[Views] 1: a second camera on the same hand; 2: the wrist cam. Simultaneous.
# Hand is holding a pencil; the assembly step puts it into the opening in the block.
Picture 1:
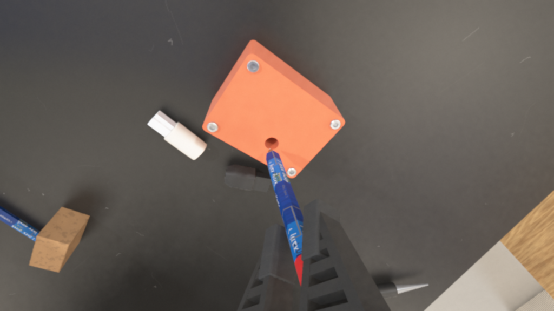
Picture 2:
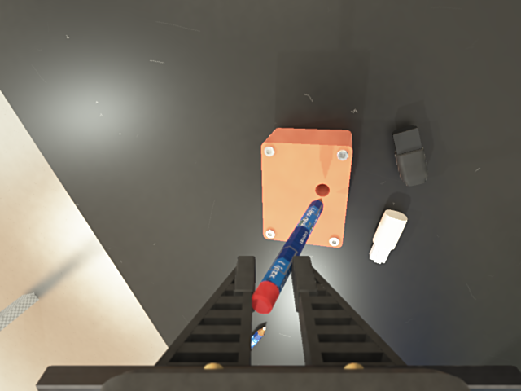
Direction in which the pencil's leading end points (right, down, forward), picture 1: [-0.18, -0.45, 0.87]
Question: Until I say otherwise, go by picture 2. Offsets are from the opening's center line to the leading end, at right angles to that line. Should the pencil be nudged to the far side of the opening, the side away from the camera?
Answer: No
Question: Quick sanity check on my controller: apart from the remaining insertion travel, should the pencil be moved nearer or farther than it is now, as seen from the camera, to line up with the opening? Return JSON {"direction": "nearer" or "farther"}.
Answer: {"direction": "nearer"}
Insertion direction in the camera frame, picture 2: [0.25, -0.43, 0.87]
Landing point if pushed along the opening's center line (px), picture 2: (322, 193)
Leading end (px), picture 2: (321, 198)
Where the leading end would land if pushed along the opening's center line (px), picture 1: (269, 142)
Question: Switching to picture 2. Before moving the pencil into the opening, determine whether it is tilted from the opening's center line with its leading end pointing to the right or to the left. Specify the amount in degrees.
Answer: 9° right
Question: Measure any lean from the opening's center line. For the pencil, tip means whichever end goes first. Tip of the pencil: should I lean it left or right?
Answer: Left.
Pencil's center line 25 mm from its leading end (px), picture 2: (311, 216)
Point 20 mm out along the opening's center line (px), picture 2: (320, 204)
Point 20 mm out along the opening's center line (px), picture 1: (273, 160)
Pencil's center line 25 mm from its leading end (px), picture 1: (276, 168)
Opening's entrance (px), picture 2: (322, 190)
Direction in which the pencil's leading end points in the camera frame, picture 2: [0.39, -0.39, 0.83]
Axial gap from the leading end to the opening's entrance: 8.6 mm
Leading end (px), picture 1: (269, 149)
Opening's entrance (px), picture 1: (271, 143)
